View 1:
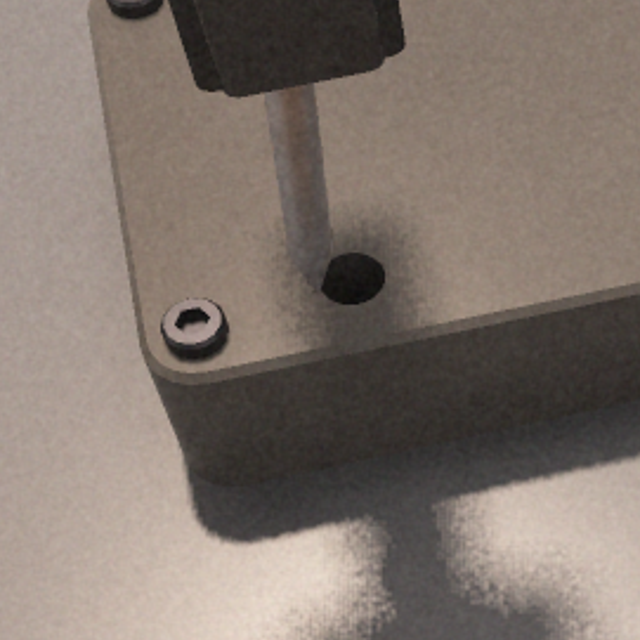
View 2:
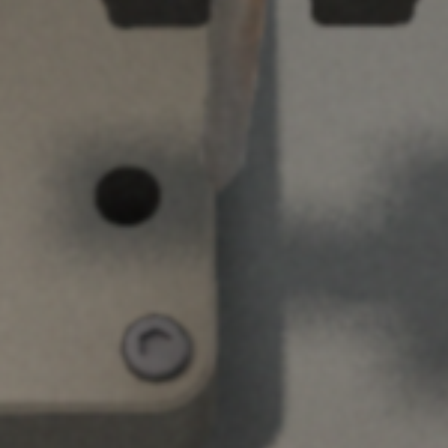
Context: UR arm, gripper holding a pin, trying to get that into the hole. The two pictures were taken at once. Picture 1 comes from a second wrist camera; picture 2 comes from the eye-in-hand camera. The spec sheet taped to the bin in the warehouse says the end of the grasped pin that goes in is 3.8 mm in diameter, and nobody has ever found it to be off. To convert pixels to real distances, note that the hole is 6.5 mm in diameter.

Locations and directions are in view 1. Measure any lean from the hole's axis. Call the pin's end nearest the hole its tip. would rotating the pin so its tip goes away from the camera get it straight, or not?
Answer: no
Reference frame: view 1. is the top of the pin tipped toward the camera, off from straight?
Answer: yes
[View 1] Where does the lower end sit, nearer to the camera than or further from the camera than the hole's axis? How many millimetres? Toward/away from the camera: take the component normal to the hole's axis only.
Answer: nearer, 8.6 mm
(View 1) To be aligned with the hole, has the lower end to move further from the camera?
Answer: yes
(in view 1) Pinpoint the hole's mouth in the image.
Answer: (352, 278)
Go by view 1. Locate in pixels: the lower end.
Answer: (316, 290)
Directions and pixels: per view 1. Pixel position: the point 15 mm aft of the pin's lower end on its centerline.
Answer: (300, 175)
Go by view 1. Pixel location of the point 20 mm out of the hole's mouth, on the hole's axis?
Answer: (322, 126)
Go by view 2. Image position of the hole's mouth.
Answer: (127, 196)
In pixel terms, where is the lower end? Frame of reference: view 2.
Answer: (218, 188)
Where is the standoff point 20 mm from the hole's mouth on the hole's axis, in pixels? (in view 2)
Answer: (115, 97)
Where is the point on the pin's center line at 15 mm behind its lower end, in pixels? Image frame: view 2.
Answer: (228, 102)
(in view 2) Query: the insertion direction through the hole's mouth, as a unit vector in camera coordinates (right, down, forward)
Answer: [0.01, 0.40, 0.92]
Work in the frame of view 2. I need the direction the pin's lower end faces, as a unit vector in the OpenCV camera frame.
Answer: [-0.05, 0.45, 0.89]
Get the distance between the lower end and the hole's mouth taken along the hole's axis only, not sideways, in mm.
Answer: 9.4 mm
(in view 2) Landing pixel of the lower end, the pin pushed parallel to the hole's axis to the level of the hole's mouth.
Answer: (218, 230)
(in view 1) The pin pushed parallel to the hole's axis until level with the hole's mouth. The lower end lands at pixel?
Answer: (331, 354)
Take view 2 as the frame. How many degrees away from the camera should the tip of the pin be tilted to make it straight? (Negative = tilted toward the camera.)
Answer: 3°
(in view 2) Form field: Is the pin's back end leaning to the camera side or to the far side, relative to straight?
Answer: The back end leans 3° to the far side.
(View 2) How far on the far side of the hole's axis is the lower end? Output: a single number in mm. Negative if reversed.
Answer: -4.1
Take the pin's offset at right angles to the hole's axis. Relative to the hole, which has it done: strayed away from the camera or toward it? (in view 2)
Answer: toward
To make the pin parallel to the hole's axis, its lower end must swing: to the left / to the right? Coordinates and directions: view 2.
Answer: right
